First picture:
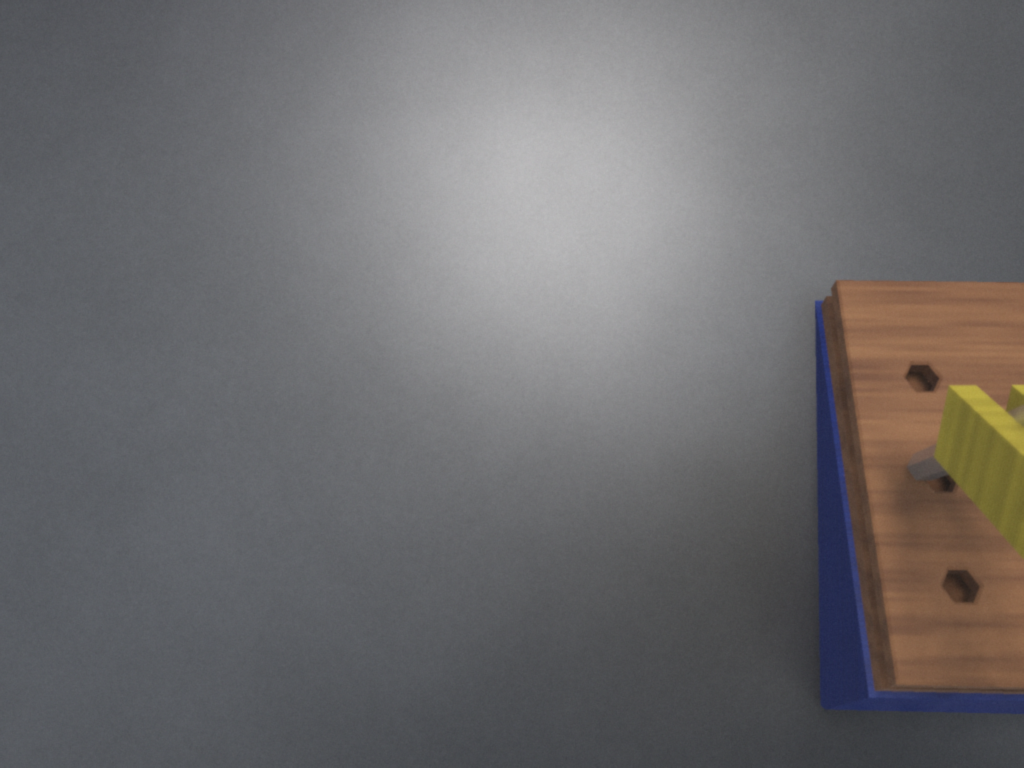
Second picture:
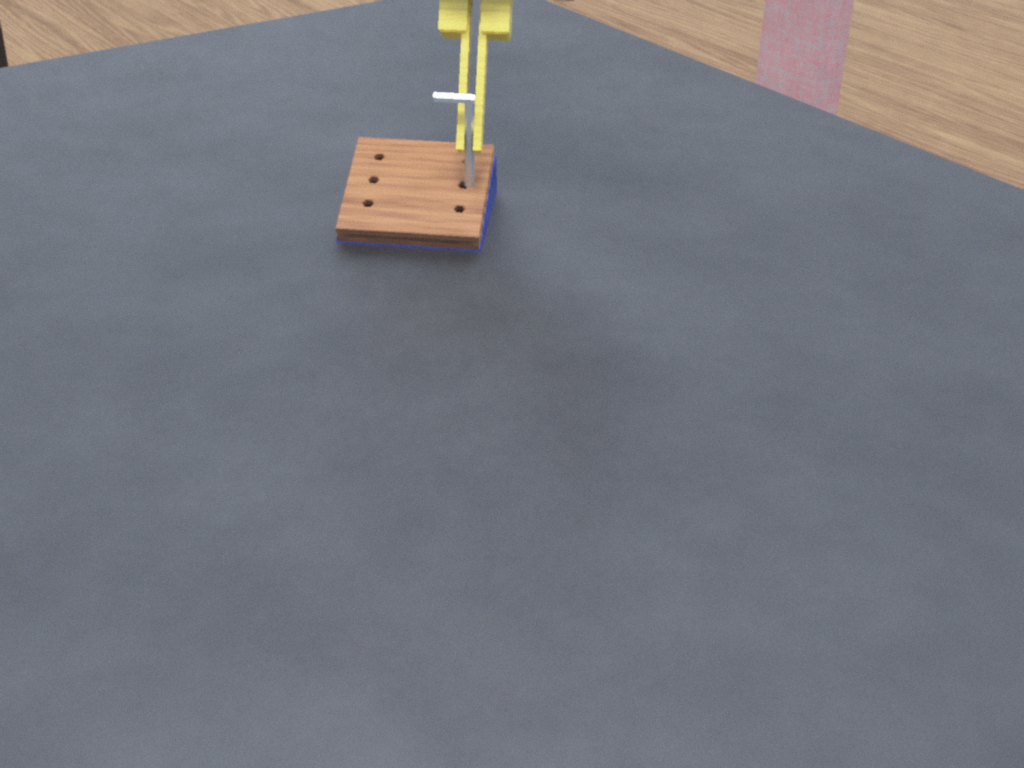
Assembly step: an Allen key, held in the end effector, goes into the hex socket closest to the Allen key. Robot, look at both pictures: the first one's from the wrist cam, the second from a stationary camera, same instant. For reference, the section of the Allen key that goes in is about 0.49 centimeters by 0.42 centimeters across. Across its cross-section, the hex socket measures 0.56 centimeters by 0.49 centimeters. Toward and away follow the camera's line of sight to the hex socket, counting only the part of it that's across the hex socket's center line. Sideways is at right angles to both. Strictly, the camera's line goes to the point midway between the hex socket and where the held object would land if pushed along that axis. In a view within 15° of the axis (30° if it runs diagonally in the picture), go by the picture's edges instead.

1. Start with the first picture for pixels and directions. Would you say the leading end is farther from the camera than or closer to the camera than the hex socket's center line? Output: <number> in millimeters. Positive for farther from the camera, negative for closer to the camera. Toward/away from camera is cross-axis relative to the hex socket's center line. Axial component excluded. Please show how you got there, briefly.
The first picture: leading end at (921, 467), hex socket at (941, 475)
The second picture: leading end at (469, 186), hex socket at (463, 184)
Let g be the gap along the axis, d the offset away from the first picture's camera, and s the offset downward in the first picture
s ≈ -2.8 mm
In the first picture it looks -1.4 mm out along the axis: 0.51 g + 0.86 d + 0.02 s = -1.4
In the second picture it looks -0.8 mm out along the axis: 0.73 g - 0.32 d + 0.6 s = -0.8
Solving: g = 0.4 mm, d = -1.8 mm
So: -1.8

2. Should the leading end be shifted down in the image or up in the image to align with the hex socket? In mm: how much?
down, 2.8 mm

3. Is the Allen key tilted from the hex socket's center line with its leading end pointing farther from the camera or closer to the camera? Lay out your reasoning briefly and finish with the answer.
Leading end at (921, 467)
10 mm back along its center line: (949, 456)
If it were straight, that would be at (948, 444)
The difference has a component of 7.0 px closer to the camera
At about 6.05 px/mm, that's 7.0 / 6.05 = 1.2 mm
Its tail end leans asin(1.2 / 10) = 7° that way, so its leading end points farther from the camera
So: farther
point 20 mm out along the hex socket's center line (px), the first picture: (1003, 428)
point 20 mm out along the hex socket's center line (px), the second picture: (462, 154)
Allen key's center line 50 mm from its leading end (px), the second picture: (469, 97)
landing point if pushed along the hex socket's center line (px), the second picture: (469, 186)
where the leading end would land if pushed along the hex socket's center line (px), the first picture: (920, 468)
